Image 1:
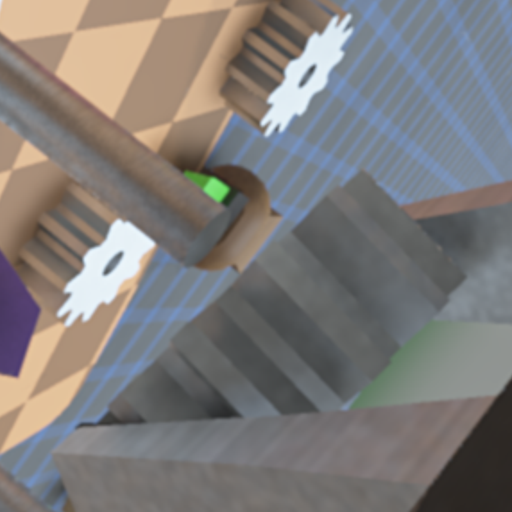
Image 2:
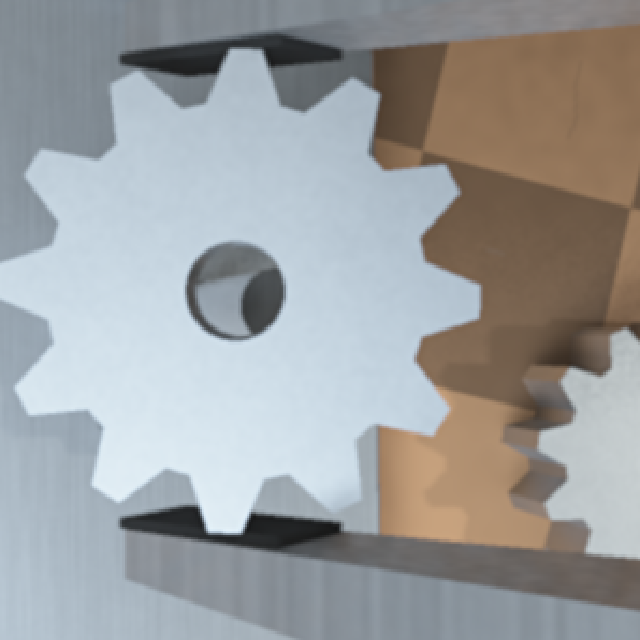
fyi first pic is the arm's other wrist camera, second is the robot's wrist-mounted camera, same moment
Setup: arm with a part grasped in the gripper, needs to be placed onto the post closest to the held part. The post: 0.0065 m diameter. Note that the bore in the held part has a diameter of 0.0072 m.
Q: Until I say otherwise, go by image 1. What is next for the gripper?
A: Swing the part's tail end 7.7 degrees up in the image and 9.4 degrees closer to the camera, pivoting on its leading end. Move the part 3.6 mm up in the image and 1.9 mm closer to the camera. Then push it straight on.
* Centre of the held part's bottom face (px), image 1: (224, 304)
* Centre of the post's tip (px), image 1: (207, 239)
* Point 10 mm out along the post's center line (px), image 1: (294, 307)
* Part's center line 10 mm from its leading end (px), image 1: (301, 385)
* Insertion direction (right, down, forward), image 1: [-0.77, -0.62, 0.18]
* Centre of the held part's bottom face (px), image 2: (241, 291)
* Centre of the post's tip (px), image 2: (278, 306)
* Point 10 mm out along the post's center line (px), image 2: (304, 304)
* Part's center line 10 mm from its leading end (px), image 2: (236, 291)
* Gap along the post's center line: 4.5 mm
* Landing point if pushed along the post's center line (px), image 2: (231, 292)
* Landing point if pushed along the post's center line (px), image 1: (186, 274)
